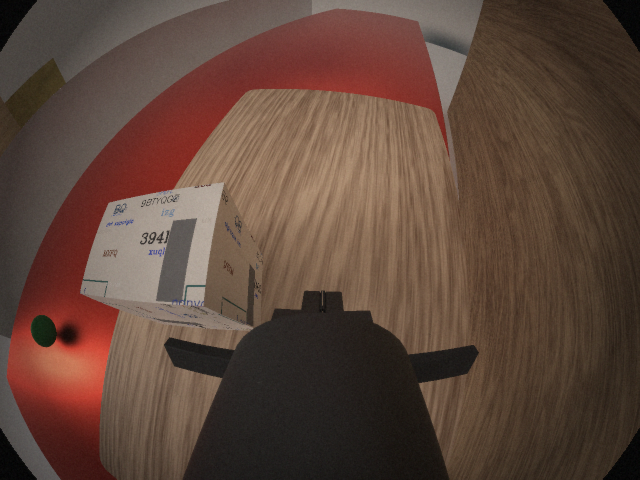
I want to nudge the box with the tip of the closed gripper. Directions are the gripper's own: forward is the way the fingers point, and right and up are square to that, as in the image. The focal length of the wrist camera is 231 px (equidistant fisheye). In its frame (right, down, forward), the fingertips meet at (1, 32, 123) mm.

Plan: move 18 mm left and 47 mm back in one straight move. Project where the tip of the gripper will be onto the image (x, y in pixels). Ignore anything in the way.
(273, 362)

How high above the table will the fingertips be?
49 mm

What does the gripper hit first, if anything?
Nothing
